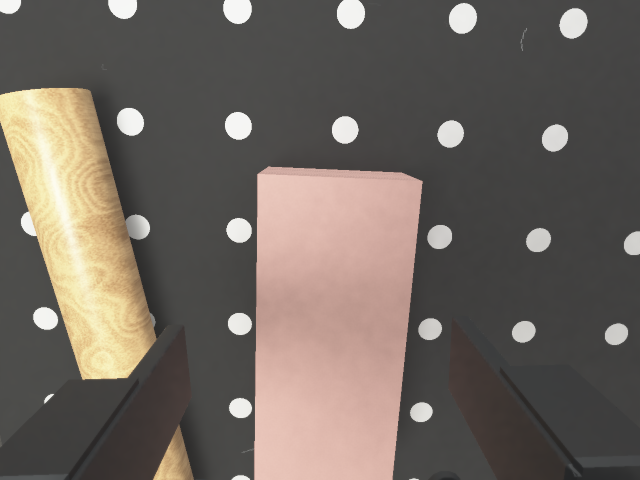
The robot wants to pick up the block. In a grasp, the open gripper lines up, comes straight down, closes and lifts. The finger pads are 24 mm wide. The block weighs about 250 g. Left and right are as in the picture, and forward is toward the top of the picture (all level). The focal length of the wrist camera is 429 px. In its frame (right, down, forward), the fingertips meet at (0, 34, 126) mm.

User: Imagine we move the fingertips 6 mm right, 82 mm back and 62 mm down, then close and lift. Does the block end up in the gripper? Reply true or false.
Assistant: true
